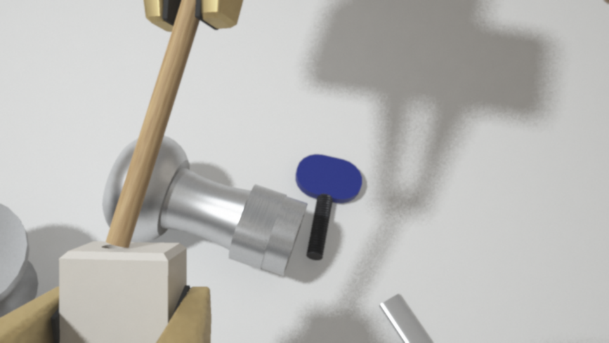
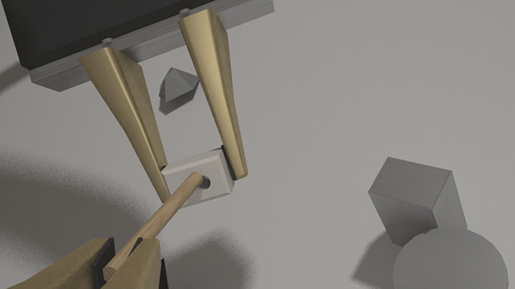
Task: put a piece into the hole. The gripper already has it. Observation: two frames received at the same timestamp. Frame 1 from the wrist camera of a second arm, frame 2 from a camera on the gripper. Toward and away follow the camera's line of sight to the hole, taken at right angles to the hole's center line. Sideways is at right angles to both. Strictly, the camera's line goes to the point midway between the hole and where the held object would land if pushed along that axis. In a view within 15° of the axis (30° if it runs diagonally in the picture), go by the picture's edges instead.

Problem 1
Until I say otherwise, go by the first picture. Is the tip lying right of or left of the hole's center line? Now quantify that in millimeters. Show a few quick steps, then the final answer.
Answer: Tip at x=117, y=244, hole at x=115, y=246
Gap along the axis ≈ 0.9 mm
Pushed straight in, it lands at x=117, y=248
Its miss has a component of 2.0 px right
Scale that way ≈ 4.6 px/mm
Offset = 2.0 / 4.6 = 0.4 mm
So: right, 0.4 mm
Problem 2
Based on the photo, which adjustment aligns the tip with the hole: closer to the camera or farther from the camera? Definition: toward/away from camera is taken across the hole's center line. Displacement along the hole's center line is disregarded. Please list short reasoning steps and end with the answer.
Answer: The first picture: tip at x=117, y=244, hole at x=115, y=246
The second picture: tip at x=196, y=178, hole at x=202, y=183
Let g be the gap along the axis, d the offset away from the first picture's camera, and s the offset to the right in the first picture
s ≈ 0.4 mm
In the first picture it looks 0.4 mm out along the axis: 0.99 g + 0.16 d = 0.4
In the second picture it looks -3.0 mm across the axis (right is positive): 0.92 d - 0.39 s = -3.0
Solving: g = 0.9 mm, d = -3.1 mm
So: farther
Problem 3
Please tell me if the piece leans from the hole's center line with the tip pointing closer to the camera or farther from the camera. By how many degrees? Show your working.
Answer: If it were straight, the piece would be seen about 81° from end-on
It's seen about 82° from end-on
Its rear end leans 82 - 81 = 1° farther from the camera, so its tip points closer to the camera
So: closer, 1°
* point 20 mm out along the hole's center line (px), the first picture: x=115, y=159
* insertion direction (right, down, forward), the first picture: [-0.01, 1.00, 0.04]
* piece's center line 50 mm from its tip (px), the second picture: x=135, y=246
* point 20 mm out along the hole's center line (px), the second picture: x=195, y=196
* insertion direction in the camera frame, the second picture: [0.02, -0.16, 0.99]
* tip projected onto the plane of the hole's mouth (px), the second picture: x=196, y=177
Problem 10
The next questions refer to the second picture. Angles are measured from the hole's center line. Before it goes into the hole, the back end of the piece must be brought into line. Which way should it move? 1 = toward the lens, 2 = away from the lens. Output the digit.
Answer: 1
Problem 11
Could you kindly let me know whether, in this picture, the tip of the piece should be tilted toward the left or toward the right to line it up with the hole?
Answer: The tip should be tilted toward the left.
